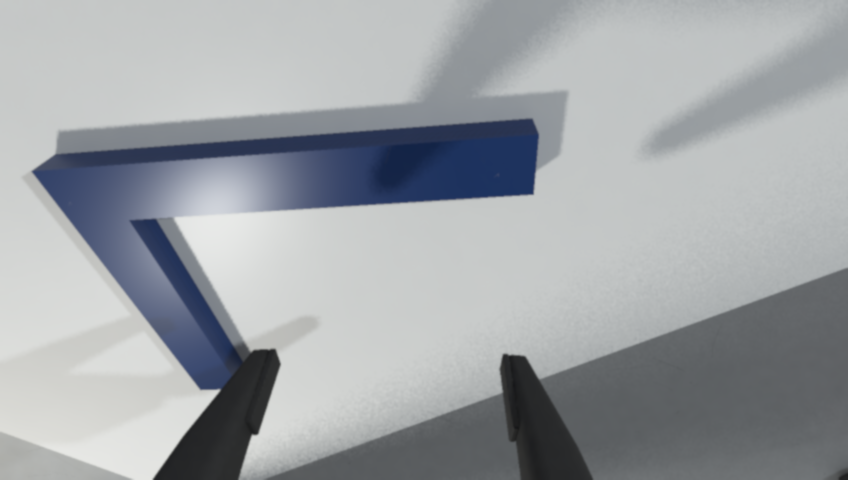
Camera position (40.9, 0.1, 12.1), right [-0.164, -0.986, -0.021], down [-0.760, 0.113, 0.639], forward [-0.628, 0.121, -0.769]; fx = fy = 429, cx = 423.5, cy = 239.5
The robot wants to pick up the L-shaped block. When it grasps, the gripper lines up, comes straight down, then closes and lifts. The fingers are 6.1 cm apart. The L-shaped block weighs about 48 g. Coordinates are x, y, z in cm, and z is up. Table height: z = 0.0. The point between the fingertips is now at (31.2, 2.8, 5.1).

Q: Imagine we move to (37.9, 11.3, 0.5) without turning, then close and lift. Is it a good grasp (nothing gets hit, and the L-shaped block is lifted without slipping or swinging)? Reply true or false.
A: false

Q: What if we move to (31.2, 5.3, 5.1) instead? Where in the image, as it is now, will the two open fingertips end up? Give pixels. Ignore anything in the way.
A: (197, 362) and (412, 367)

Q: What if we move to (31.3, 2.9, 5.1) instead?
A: (273, 352) and (496, 357)

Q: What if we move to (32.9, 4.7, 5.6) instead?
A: (172, 335) and (419, 340)

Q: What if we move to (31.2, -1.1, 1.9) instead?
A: (422, 261) and (613, 265)

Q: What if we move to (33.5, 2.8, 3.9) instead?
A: (258, 262) and (490, 267)

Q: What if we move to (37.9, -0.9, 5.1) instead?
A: (336, 97) and (706, 103)

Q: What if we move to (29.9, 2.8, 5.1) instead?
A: (295, 381) and (503, 386)

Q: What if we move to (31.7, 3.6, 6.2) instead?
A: (227, 379) and (471, 385)
